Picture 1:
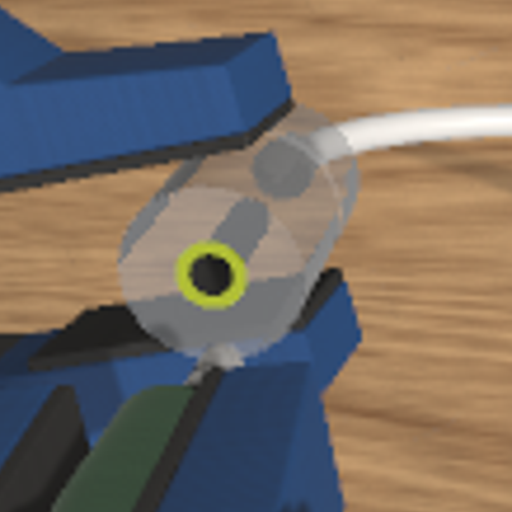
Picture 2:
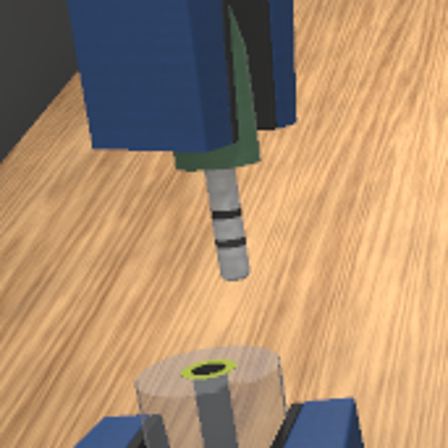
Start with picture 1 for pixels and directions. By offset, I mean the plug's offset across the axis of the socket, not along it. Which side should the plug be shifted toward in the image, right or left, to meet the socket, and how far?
Left, 4 mm
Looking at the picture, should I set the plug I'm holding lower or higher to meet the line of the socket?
higher
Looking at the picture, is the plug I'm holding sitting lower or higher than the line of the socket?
lower
